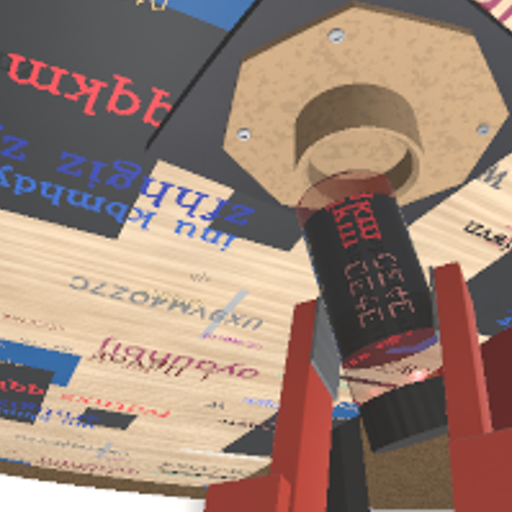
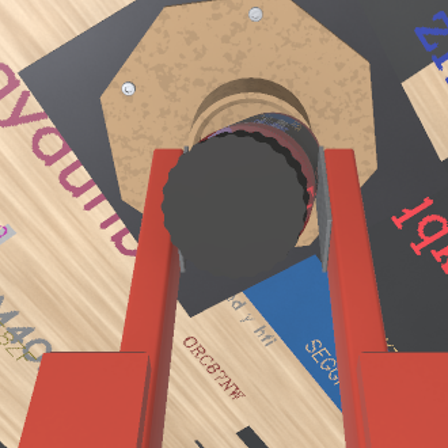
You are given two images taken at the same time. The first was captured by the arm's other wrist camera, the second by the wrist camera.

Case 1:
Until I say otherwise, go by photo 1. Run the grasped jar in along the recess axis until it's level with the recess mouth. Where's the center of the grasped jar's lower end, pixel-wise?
[340, 180]
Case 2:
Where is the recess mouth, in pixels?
[361, 173]
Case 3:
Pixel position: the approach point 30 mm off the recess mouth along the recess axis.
[371, 258]
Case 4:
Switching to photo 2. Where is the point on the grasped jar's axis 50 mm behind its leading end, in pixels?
[249, 188]
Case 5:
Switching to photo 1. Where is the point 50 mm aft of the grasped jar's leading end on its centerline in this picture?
[395, 355]
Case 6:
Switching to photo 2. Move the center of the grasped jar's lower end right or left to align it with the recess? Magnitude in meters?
Left, 0.0064 m
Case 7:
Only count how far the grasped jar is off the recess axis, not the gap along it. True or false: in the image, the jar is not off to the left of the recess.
True
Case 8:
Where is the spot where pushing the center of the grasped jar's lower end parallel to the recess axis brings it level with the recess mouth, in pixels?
[272, 155]
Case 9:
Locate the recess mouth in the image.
[251, 155]
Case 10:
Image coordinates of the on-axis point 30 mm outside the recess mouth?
[250, 195]
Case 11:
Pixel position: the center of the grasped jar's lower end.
[273, 161]
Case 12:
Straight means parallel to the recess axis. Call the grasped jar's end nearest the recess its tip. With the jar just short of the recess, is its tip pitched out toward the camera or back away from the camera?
Back away from the camera
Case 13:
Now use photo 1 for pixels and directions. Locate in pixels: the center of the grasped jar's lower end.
[342, 193]
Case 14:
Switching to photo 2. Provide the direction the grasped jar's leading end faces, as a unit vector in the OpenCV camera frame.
[0.13, -0.13, 0.98]
